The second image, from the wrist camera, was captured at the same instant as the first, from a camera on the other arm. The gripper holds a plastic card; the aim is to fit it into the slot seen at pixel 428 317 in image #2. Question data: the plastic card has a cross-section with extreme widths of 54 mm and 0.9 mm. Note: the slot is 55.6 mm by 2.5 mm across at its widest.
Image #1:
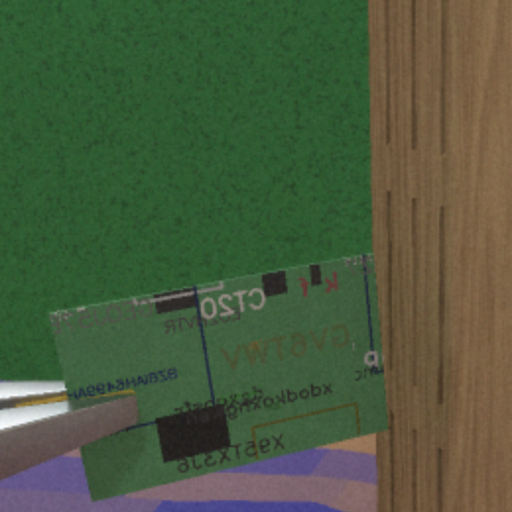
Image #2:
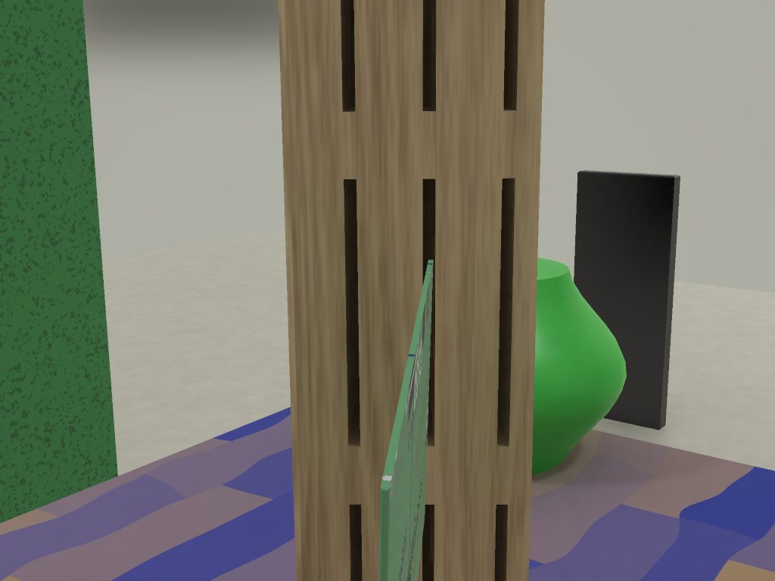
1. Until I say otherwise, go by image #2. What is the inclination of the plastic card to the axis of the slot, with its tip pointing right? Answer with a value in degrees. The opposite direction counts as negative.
5

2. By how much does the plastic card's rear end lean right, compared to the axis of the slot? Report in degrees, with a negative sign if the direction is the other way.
-5
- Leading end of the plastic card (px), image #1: (381, 344)
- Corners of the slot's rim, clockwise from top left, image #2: (422, 178), (435, 178), (434, 446), (422, 446)
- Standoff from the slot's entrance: 10.2 mm
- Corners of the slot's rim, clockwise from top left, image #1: (411, 197), (416, 198), (416, 389), (412, 387)
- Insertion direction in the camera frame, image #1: [0.92, -0.15, 0.37]
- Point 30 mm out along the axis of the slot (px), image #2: (433, 359)
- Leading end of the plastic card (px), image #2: (426, 394)
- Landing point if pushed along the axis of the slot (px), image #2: (425, 377)
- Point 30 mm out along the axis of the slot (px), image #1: (315, 311)
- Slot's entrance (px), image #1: (414, 296)

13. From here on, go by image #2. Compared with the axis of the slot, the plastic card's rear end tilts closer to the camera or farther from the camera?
Farther

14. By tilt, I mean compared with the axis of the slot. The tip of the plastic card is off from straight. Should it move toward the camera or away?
away
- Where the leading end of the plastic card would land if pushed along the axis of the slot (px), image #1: (413, 339)
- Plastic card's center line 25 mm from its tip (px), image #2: (418, 453)

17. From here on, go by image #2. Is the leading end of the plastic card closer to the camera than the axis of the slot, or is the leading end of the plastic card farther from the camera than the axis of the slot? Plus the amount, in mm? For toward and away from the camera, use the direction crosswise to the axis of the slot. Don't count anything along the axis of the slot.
12.7 mm farther

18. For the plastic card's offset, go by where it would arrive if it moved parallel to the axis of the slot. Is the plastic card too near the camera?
No
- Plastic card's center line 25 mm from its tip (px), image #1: (297, 362)

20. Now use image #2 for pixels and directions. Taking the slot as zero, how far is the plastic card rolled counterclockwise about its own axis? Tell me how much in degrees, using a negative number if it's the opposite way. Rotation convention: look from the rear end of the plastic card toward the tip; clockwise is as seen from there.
-2

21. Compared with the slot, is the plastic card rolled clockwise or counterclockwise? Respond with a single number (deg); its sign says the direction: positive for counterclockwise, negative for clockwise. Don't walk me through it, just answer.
-2

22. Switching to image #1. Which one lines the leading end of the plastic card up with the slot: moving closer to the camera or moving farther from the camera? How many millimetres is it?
4.7 mm closer
